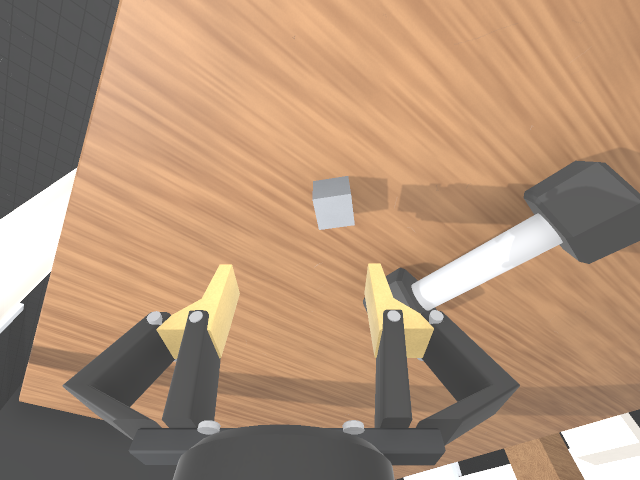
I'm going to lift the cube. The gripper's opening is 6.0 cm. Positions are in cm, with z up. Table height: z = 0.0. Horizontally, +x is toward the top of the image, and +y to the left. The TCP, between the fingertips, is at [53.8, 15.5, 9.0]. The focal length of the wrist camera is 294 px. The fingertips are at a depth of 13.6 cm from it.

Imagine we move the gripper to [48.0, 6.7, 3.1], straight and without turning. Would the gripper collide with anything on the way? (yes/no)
yes
